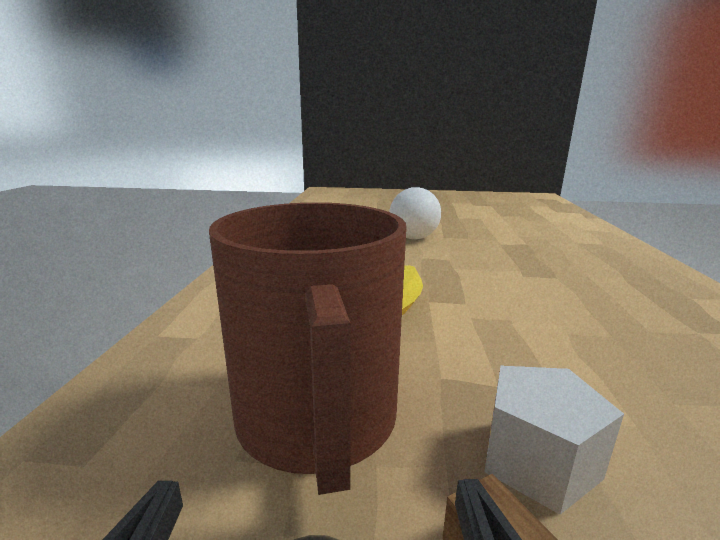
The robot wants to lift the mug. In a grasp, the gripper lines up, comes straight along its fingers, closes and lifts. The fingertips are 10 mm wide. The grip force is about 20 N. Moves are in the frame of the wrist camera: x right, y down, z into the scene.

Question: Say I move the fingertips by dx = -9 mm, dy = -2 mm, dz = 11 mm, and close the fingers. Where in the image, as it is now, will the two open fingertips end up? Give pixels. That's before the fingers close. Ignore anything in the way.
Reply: (168, 468) and (421, 467)

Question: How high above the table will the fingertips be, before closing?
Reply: 43 mm

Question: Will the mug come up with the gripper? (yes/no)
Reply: no

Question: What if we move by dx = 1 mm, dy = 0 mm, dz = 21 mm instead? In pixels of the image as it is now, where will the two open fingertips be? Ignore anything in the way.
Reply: (209, 460) and (444, 459)
